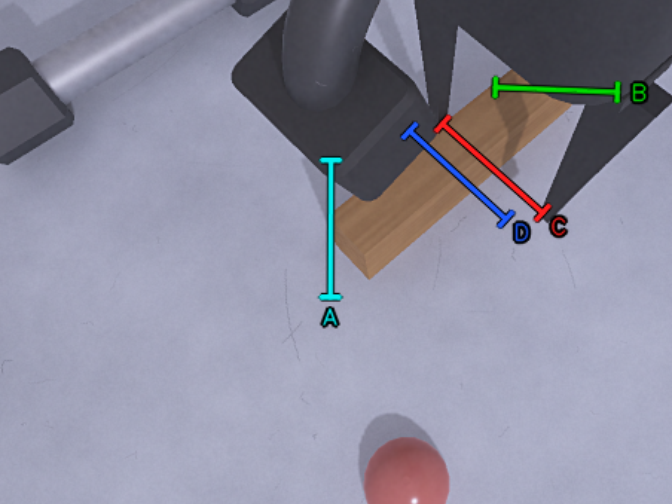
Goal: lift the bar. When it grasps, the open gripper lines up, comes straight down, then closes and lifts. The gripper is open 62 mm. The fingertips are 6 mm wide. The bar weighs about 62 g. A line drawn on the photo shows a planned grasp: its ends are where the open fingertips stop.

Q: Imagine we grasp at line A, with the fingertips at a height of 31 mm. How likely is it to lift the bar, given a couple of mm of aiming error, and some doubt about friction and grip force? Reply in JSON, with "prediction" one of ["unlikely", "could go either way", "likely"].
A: {"prediction": "unlikely"}
